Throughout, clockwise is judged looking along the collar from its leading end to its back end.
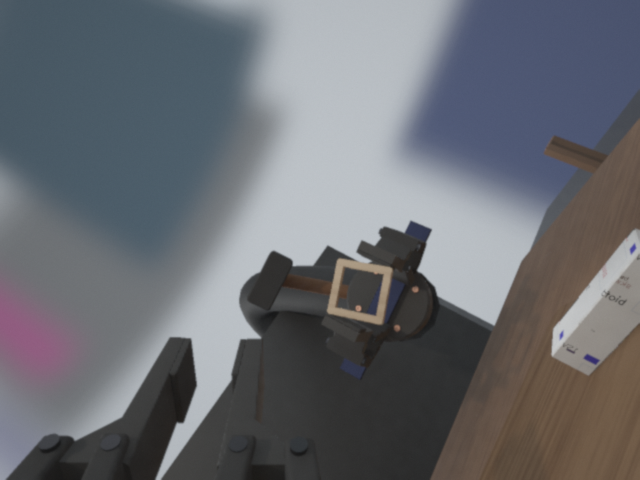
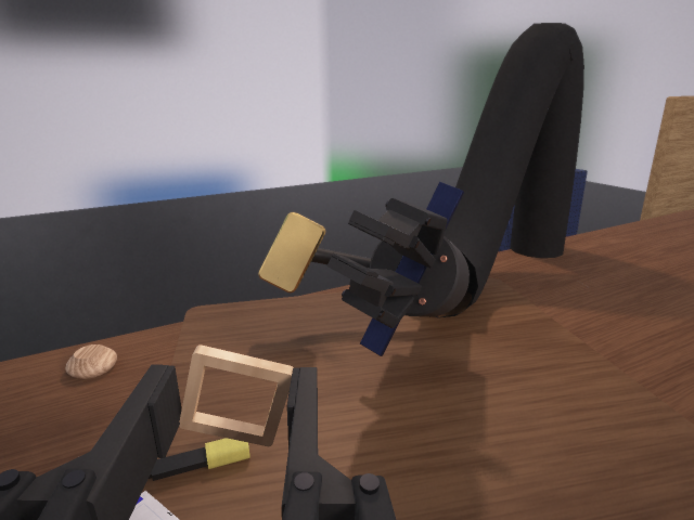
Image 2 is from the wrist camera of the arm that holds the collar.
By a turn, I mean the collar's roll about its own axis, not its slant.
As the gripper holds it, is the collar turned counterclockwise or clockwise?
counterclockwise
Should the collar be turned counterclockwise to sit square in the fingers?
no
